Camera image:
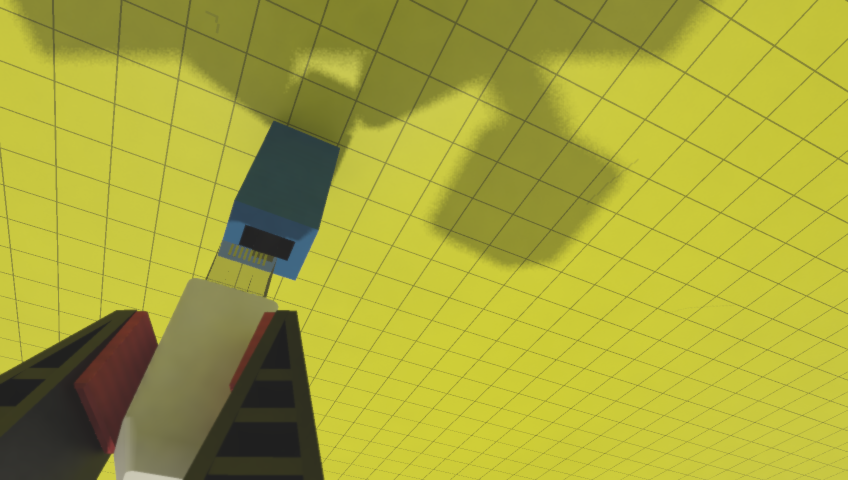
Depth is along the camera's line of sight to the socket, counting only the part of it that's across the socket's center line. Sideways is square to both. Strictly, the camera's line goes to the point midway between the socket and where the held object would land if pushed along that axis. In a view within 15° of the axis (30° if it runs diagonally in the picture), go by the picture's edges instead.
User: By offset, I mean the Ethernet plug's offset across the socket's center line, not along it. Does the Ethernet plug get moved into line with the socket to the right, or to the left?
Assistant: right
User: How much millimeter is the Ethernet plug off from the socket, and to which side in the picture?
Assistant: 3.0 mm to the left
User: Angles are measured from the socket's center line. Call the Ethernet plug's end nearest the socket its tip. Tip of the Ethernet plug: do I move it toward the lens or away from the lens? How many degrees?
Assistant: Toward the lens, 5.1°
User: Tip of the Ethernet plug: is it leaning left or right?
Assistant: Left.
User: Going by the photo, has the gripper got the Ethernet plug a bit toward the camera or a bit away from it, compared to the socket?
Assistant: A bit toward the camera, 5.2 mm.
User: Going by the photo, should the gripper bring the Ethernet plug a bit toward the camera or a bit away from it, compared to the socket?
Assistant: A bit away from the camera, 5.2 mm.
